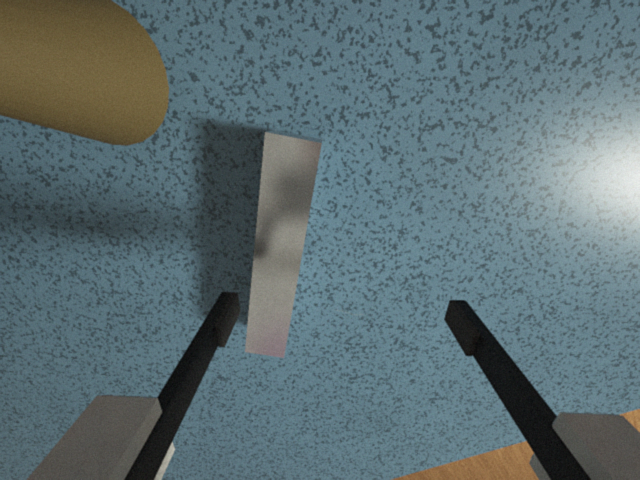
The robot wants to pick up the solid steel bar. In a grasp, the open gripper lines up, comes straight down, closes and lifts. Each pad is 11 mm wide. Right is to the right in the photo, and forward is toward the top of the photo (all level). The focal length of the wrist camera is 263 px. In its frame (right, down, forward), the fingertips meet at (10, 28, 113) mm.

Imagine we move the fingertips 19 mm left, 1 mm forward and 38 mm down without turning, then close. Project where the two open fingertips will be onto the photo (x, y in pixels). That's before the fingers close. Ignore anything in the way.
(225, 258) and (383, 263)

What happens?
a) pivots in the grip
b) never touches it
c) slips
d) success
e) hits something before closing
d
